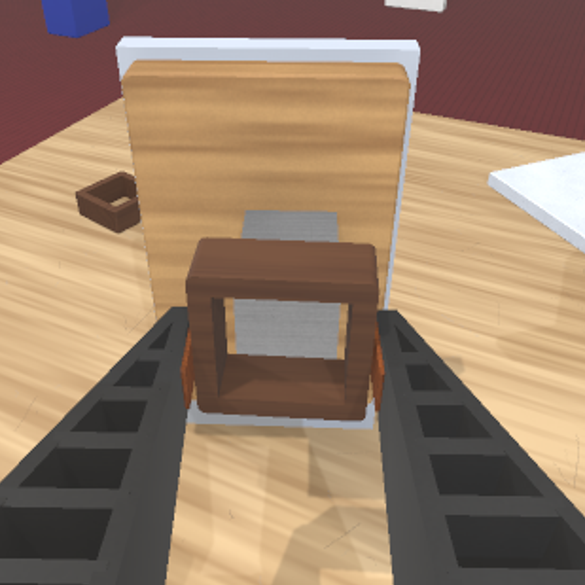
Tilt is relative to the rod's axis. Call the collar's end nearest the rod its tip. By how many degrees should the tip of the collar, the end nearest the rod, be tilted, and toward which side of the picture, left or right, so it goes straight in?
2° to the left
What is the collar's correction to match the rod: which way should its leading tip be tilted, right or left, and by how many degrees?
Left, 2 degrees
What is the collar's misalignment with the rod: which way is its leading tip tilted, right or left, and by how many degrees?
Right, 2 degrees
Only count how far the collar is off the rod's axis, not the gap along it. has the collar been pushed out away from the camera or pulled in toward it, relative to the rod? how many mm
pulled in toward the camera, 15.5 mm
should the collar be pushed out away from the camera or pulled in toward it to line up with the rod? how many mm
pushed out away from the camera, 15.5 mm
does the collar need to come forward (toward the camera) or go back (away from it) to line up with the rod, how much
back, 15.5 mm
